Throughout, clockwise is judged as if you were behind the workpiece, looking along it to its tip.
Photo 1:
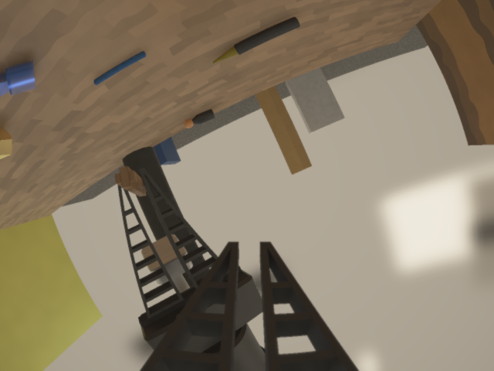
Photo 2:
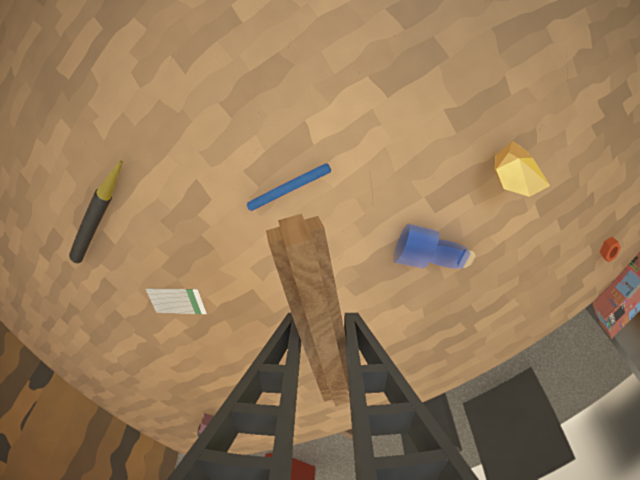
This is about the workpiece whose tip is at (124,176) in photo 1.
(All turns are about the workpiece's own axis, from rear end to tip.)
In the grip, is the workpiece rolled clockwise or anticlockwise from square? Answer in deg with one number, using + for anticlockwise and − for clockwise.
15

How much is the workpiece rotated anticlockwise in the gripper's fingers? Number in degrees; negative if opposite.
15
